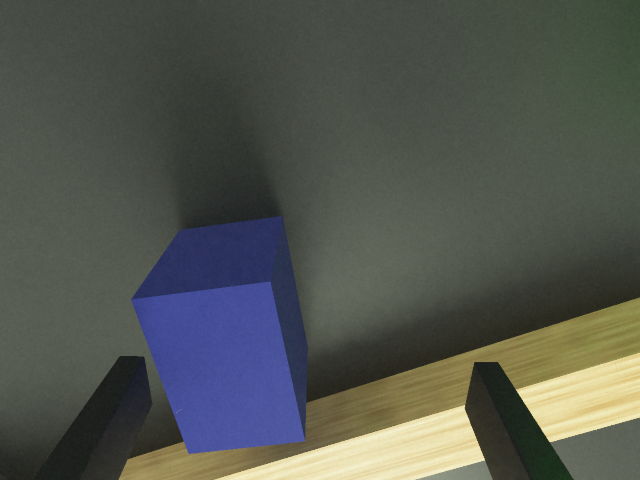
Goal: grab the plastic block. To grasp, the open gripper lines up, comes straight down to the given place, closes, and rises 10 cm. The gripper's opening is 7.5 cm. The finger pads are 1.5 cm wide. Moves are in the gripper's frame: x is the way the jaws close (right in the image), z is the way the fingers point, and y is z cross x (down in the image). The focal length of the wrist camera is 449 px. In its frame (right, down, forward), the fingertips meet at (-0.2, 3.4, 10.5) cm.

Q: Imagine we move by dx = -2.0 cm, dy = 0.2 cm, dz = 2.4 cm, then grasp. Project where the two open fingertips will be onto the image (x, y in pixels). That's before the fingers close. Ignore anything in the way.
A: (107, 326) and (373, 331)

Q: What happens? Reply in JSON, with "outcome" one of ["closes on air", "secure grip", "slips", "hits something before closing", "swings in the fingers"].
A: {"outcome": "secure grip"}

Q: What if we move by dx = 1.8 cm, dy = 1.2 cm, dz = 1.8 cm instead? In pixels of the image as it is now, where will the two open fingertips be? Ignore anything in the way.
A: (241, 372) and (507, 376)
